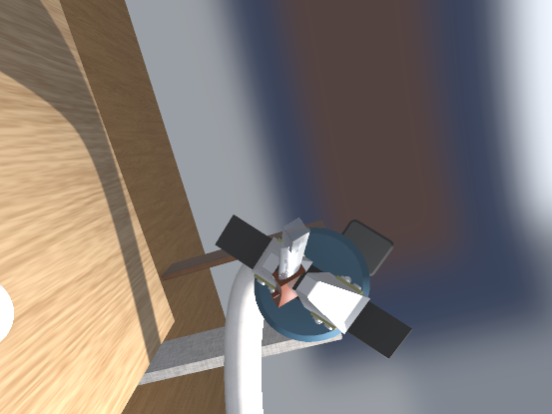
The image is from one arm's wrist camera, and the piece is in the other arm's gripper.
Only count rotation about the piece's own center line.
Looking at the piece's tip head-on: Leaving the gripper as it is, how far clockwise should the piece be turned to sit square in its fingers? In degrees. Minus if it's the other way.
-23
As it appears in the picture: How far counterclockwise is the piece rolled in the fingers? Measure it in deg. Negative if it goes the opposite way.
-23
